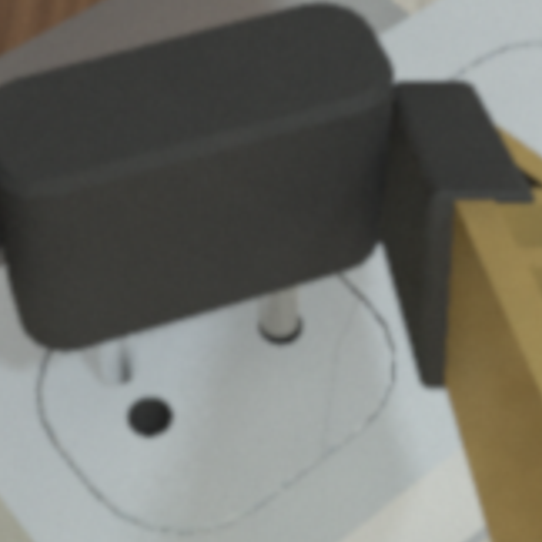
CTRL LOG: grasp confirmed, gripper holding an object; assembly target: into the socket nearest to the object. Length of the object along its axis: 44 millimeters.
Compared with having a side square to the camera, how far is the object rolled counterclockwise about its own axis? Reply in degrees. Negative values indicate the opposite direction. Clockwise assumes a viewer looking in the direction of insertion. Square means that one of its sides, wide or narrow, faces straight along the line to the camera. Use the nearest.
15.6
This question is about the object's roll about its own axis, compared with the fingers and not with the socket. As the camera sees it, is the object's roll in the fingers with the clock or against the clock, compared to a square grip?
against the clock
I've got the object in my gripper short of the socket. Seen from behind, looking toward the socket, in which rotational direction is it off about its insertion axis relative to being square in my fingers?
Counter-clockwise
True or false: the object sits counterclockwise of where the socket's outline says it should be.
False.
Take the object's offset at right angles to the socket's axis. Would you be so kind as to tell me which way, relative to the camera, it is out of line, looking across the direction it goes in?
Away from the camera
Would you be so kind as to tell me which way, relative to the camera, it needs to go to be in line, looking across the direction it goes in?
Toward the camera
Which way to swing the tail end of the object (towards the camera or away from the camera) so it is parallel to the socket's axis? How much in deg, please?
0.5 degrees away
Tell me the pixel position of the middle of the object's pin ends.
(200, 346)
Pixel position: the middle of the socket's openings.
(216, 370)
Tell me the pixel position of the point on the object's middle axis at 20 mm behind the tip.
(194, 240)
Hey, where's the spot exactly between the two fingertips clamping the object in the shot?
(190, 165)
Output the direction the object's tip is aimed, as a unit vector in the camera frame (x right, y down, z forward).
[0.03, 0.69, 0.73]
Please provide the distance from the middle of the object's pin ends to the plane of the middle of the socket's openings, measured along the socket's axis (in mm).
2.1
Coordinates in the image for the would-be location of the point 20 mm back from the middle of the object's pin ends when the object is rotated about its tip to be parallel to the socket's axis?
(197, 239)
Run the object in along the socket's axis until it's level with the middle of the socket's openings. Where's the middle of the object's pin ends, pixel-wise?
(200, 356)
